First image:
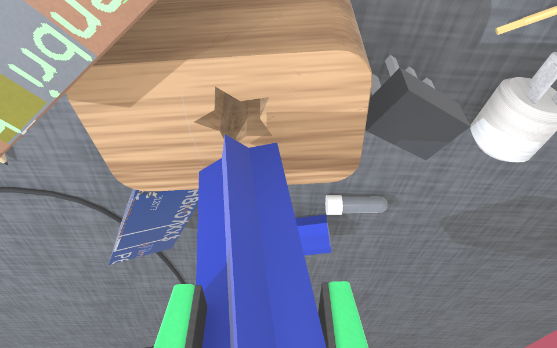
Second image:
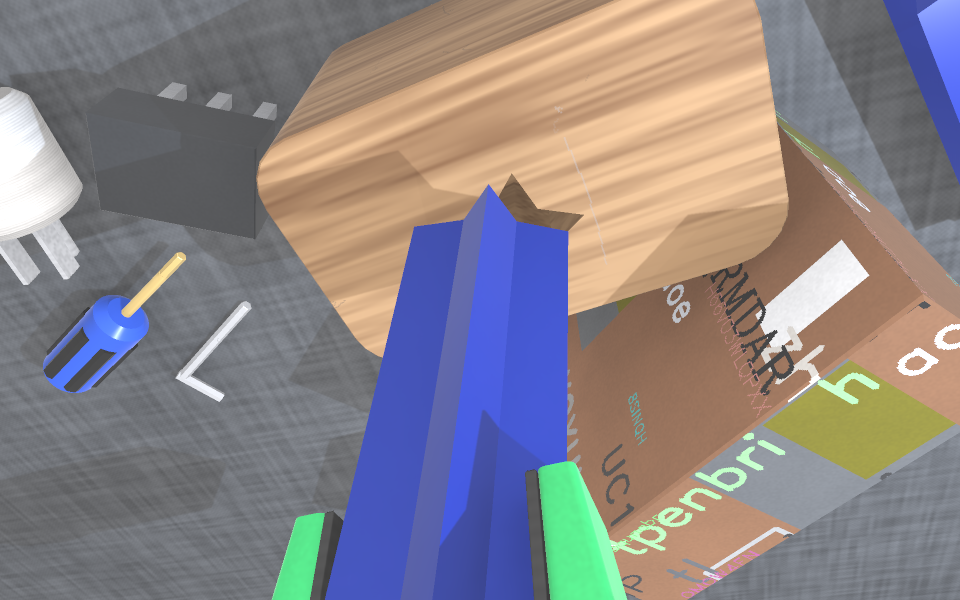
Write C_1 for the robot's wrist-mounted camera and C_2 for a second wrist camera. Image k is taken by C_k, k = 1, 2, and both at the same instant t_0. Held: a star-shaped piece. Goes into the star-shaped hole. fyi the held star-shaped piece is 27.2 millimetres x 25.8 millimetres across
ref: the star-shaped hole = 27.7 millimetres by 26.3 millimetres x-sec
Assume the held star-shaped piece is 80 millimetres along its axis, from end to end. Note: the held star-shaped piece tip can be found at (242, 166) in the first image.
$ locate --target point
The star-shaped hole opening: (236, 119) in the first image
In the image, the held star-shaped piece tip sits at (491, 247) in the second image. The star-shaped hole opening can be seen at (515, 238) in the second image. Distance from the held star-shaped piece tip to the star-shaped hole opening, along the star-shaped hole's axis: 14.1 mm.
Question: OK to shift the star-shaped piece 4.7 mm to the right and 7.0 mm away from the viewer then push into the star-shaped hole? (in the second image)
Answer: No. Tilt the star-shaped piece's rear end 4° to the right and 11° toward the viewer, pivoting on its leading end. Turn it 3° anticlockwise, as seen from its rear end. Then make that move, and push it straight in.
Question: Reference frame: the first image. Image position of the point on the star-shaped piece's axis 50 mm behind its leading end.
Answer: (258, 303)
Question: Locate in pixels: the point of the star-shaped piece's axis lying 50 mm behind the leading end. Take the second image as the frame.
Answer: (459, 512)
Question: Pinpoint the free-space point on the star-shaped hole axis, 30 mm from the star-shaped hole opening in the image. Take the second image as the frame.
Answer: (519, 333)
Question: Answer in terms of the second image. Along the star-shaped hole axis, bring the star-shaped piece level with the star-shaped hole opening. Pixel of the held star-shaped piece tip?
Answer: (491, 208)
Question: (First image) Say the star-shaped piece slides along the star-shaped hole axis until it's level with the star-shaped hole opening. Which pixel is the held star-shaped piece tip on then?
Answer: (244, 137)
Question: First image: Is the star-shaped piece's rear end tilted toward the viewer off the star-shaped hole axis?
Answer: yes
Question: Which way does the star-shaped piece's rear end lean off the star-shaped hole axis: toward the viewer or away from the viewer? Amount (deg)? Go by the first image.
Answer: toward, 10°
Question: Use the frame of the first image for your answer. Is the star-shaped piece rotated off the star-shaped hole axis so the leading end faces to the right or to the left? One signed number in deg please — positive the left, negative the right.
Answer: 6
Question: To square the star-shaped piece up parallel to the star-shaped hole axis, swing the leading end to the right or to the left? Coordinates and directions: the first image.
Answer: right
